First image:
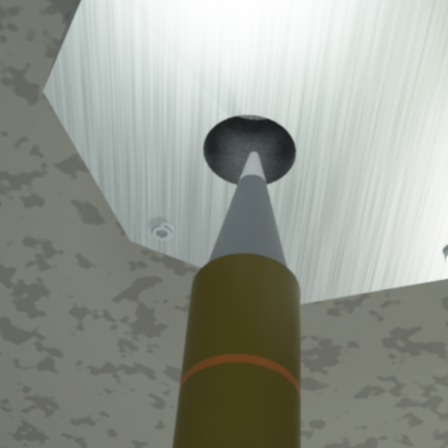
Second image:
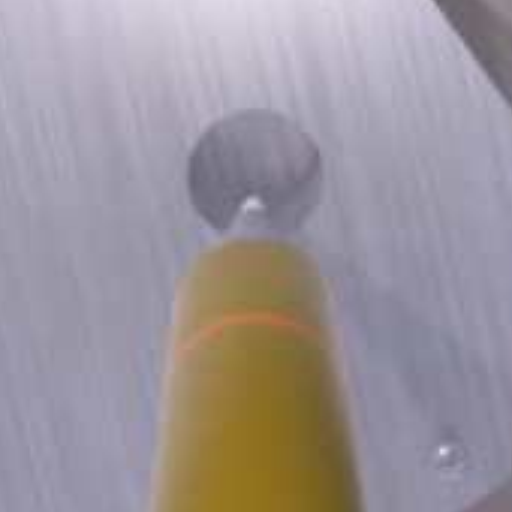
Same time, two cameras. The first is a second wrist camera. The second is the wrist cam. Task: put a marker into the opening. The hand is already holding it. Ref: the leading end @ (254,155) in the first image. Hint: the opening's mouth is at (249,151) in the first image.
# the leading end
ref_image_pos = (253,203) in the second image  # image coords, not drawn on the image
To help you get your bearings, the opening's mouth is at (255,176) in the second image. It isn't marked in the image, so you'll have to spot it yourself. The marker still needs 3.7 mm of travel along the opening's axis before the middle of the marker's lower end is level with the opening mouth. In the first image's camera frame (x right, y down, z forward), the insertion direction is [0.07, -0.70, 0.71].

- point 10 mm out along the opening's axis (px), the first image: (246,187)
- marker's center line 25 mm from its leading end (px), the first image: (248,248)
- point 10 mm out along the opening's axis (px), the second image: (256,198)
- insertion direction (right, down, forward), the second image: [-0.02, -0.08, 1.00]
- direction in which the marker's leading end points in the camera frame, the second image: [-0.02, -0.13, 0.99]
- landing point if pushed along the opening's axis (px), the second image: (253,195)
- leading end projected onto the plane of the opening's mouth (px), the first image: (255,142)
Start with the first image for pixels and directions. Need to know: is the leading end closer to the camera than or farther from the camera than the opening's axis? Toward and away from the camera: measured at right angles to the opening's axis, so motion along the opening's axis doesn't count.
closer
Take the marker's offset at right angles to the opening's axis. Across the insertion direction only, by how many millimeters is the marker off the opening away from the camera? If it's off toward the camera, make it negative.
-2.3 mm
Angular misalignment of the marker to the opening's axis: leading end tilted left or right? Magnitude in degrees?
1° left
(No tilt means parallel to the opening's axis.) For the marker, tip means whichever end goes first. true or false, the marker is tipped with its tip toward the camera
false
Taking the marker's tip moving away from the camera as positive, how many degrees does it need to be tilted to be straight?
-3°
